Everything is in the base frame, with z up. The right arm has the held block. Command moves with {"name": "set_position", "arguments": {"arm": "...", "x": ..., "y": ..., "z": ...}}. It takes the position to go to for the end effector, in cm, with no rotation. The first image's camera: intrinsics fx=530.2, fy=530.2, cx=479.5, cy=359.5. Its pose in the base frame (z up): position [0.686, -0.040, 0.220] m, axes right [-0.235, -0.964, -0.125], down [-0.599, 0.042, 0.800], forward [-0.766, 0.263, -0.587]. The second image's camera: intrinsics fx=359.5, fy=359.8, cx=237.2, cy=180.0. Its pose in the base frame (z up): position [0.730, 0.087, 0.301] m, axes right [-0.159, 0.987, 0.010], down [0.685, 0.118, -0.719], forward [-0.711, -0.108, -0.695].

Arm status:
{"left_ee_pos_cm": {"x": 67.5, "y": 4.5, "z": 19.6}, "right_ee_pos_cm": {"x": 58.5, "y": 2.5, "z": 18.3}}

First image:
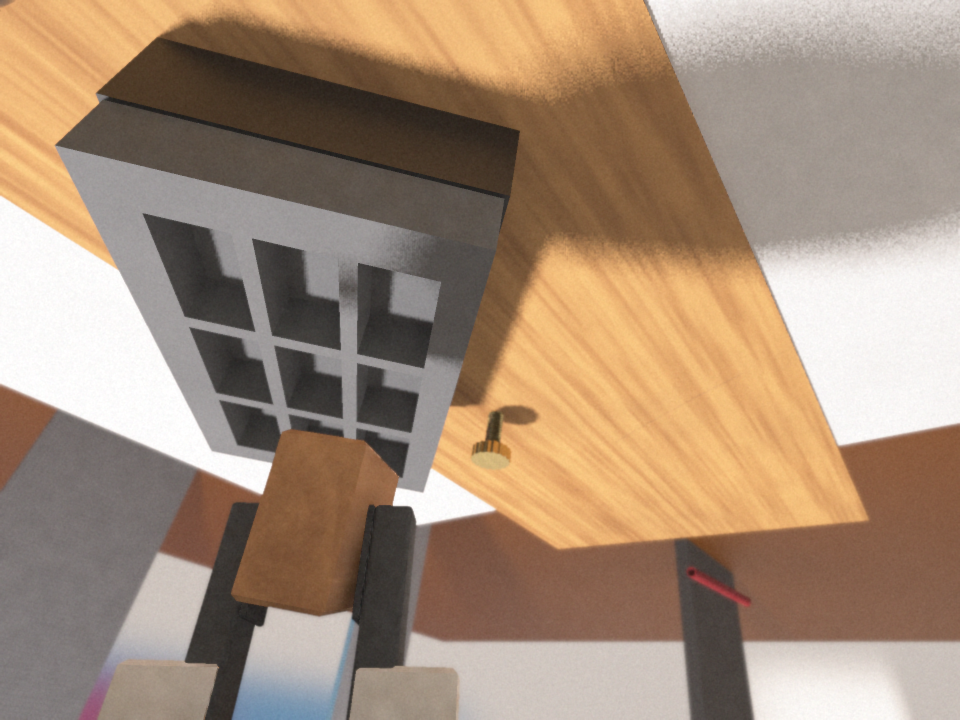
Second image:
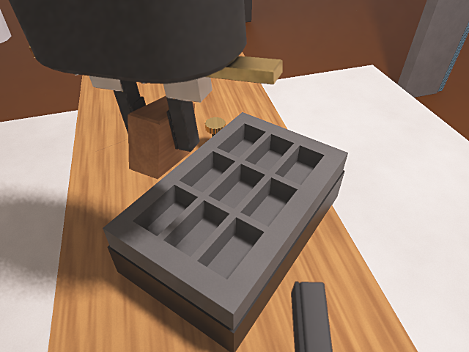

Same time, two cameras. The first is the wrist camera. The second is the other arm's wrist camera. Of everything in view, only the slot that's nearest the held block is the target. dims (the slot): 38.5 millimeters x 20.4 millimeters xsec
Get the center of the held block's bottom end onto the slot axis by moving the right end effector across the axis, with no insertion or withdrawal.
{"name": "set_position", "arguments": {"arm": "right", "x": 58.6, "y": 2.3, "z": 18.3}}
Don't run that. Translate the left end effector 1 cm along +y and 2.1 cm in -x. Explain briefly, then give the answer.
Now at {"x": 67.5, "y": 4.5, "z": 19.6}
Move by {"x": -2.1, "y": 1.0, "z": 0.0}
x: 67.5 - 2.1 = 65.4
y: 4.5 + 1.0 = 5.5
z: 19.6 + 0.0 = 19.6
Answer: {"name": "set_position", "arguments": {"arm": "left", "x": 65.4, "y": 5.5, "z": 19.6}}
